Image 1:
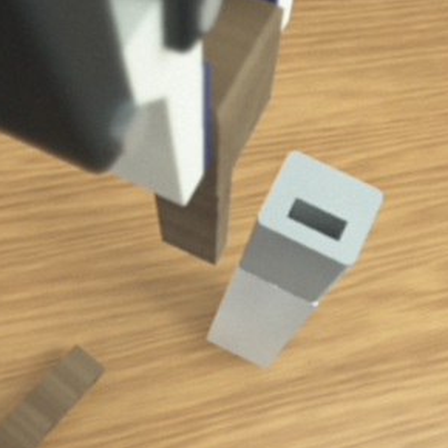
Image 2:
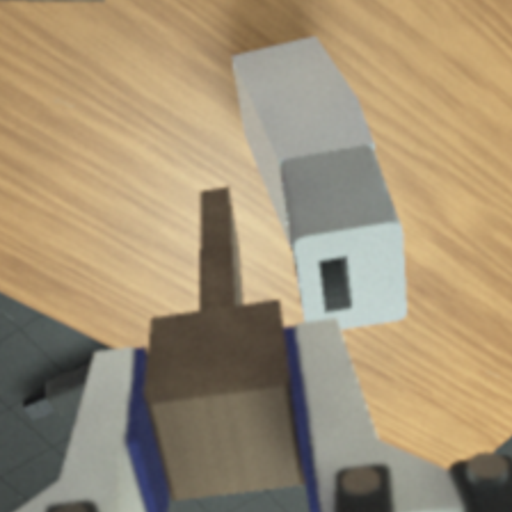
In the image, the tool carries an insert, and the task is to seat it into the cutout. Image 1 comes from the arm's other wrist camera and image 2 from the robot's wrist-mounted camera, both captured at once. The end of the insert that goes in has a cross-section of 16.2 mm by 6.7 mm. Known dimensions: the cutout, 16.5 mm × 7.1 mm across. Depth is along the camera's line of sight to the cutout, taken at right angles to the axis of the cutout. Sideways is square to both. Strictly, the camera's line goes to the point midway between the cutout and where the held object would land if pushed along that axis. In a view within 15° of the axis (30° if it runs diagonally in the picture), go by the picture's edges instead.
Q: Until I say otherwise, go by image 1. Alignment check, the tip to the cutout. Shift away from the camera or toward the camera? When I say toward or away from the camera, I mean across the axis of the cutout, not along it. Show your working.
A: Image 1: tip at (194, 243), cutout at (317, 219)
Image 2: tip at (220, 220), cutout at (335, 285)
Let g be the gap along the axis, d the offset away from image 1's camera, and s the offset to the right in image 1
s ≈ -29.0 mm
In image 1 it looks -22.2 mm out along the axis: 0.47 g + 0.87 d + 0.15 s = -22.2
In image 2 it looks -20.7 mm out along the axis: 0.61 g + 0.03 d + 0.8 s = -20.7
Solving: g = 5.2 mm, d = -23.4 mm
Answer: Away
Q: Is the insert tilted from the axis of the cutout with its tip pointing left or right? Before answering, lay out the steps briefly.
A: Tip at (194, 243)
20 mm back along its center line: (192, 209)
If it were straight, that would be at (199, 212)
The difference has a component of 7.4 px left
At about 4.17 px/mm, that's 7.4 / 4.17 = 1.8 mm
Its back end leans asin(1.8 / 20) = 5° that way, so its tip points right
Answer: Right
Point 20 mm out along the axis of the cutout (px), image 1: (337, 187)
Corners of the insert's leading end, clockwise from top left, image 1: (173, 220), (226, 245), (215, 265), (161, 241)
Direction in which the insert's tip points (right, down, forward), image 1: [0.02, 0.29, 0.96]
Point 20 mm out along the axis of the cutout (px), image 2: (347, 335)
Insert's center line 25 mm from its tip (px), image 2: (222, 275)
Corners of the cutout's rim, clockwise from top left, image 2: (318, 260), (347, 256), (352, 308), (324, 312)
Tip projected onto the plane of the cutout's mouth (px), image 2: (219, 208)
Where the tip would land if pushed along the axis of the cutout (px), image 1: (192, 249)
